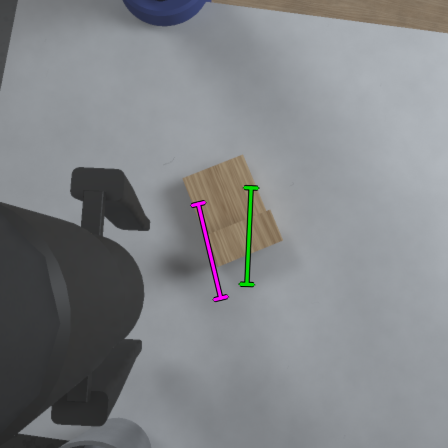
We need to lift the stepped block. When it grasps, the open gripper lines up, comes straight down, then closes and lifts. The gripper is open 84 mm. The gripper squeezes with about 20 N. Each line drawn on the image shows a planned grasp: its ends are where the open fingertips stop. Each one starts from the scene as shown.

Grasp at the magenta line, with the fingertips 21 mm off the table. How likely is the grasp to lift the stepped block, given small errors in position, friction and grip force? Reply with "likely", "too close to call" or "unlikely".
likely

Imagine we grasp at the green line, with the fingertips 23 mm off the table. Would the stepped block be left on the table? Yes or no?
No

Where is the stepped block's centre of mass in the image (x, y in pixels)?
(234, 219)
